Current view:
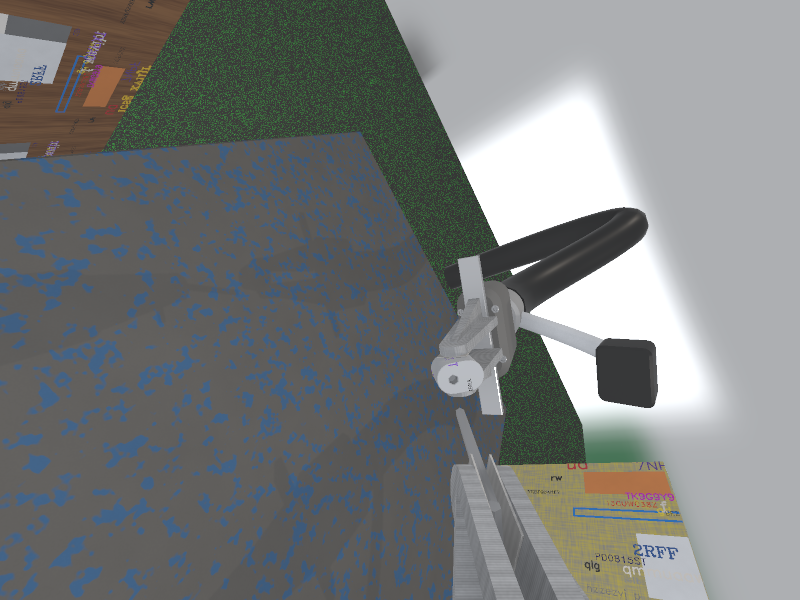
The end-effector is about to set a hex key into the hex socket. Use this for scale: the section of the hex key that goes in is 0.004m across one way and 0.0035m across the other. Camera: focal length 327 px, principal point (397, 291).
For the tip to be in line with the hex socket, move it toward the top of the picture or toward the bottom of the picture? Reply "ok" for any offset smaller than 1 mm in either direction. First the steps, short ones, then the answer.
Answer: Tip at (459, 412), hex socket at (453, 380)
Gap along the axis ≈ 10.5 mm
Pushed straight in, it lands at (454, 402)
Its miss has a component of 22.4 px toward the bottom of the picture
Scale that way ≈ 2.16 px/mm
Offset = 22.4 / 2.16 = 10.4 mm
Answer: up
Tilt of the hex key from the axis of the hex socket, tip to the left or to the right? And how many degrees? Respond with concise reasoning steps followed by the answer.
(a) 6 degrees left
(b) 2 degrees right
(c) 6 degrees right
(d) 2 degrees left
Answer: Tip at (459, 412)
50 mm back along its center line: (485, 488)
If it were straight, that would be at (505, 489)
The difference has a component of 20.1 px to the left
At about 3.61 px/mm, that's 20.1 / 3.61 = 5.6 mm
Its rear end leans asin(5.6 / 50) = 6° that way, so its tip points to the right
Answer: c
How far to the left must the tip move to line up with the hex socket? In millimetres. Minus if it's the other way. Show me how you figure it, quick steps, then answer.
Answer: Tip at (459, 412), hex socket at (453, 380)
Gap along the axis ≈ 10.5 mm
Pushed straight in, it lands at (454, 402)
Its miss has a component of 0.9 px to the right
Scale that way ≈ 2.17 px/mm
Offset = 0.9 / 2.17 = 0.4 mm
Answer: 0.4
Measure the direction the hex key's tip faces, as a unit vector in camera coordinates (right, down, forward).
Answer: [0.05, -0.05, 1.00]
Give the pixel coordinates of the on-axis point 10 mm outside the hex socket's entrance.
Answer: (458, 387)
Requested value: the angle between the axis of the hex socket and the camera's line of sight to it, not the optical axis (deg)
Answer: 22 degrees
